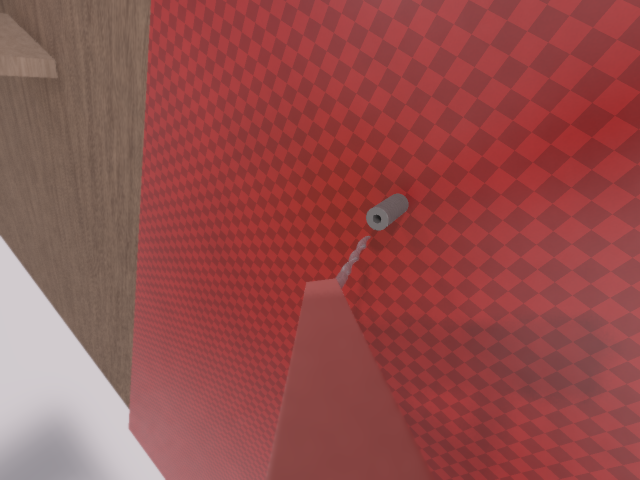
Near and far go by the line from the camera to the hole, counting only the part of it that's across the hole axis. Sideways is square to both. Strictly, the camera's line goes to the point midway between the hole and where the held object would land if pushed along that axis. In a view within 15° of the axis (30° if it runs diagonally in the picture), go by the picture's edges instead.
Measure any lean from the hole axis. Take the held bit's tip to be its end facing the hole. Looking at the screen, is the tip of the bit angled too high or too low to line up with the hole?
Too high

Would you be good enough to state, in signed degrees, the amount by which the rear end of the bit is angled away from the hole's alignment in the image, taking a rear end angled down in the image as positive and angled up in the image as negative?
+11°

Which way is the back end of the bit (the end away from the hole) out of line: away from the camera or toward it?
Toward it

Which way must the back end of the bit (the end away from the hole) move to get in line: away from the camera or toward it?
Away from the camera

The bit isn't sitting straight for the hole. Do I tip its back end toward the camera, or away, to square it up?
Away

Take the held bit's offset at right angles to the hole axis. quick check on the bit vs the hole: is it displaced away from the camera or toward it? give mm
away from the camera, 3.4 mm

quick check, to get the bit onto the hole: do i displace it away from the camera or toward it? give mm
toward the camera, 3.4 mm

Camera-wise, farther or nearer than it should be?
Farther

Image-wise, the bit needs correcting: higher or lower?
Higher

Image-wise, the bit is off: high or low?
Low

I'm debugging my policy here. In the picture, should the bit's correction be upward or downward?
Upward
